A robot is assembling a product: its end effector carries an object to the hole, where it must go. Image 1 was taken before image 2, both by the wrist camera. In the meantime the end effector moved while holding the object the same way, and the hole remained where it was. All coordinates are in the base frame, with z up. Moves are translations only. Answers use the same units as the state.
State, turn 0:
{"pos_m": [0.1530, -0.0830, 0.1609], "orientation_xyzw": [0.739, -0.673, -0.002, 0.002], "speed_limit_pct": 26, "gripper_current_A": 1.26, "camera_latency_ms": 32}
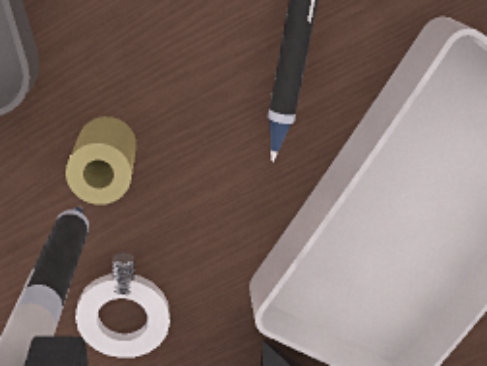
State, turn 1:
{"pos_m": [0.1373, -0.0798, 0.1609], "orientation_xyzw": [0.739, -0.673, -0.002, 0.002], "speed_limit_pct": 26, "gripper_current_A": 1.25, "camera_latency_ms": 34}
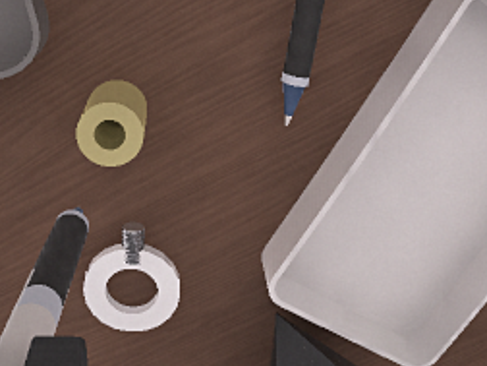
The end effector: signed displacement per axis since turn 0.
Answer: [-0.0157, 0.0032, 0.0000]
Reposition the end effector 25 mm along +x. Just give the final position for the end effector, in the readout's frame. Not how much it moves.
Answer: [0.1623, -0.0798, 0.1609]
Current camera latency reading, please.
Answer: 34 ms
